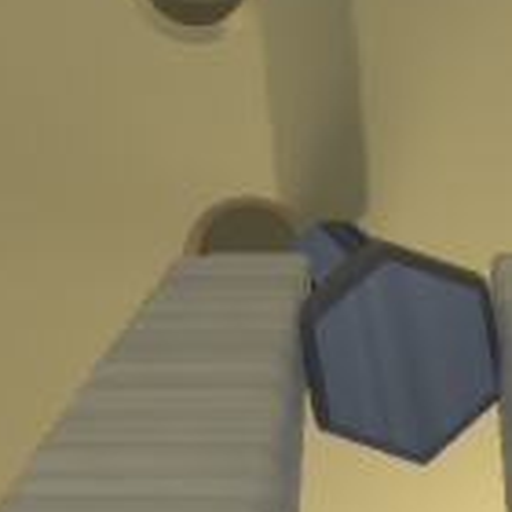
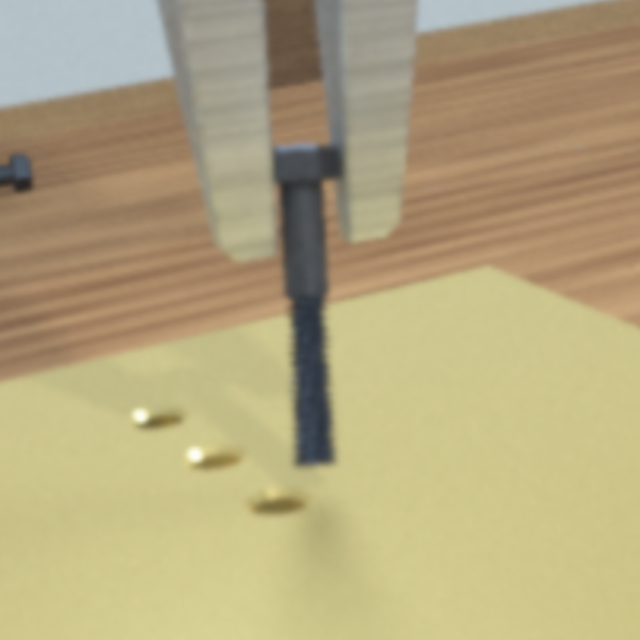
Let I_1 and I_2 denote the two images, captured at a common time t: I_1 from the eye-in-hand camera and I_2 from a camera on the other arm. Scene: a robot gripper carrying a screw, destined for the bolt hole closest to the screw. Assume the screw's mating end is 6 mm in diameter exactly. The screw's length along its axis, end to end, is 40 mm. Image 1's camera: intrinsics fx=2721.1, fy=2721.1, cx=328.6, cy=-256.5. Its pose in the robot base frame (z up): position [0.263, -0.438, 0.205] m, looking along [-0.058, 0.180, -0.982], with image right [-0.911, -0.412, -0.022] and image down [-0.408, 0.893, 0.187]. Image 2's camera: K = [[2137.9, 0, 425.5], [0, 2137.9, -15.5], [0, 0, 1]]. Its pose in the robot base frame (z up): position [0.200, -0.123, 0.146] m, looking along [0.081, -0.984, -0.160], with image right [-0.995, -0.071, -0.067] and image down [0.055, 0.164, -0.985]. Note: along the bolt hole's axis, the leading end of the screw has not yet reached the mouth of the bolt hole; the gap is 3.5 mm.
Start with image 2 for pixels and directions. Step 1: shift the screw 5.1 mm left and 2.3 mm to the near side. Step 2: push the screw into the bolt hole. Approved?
Not yet. Swing the screw's rear end 17 degrees to the near side, pivoting on its tip. Then make that move, and slide it straight in.
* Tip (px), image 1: [333, 266]
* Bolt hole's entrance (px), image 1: [249, 259]
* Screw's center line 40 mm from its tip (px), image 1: [404, 356]
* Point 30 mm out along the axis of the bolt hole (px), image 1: [220, 468]
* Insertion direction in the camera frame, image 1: [0.02, -0.19, 0.98]
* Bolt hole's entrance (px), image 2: [278, 501]
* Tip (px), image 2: [315, 464]
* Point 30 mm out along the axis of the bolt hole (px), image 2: [258, 271]
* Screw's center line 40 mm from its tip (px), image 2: [299, 148]
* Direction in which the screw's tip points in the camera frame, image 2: [0.06, 0.99, -0.13]
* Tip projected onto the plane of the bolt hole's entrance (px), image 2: [317, 490]
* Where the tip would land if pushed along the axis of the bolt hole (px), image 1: [334, 246]
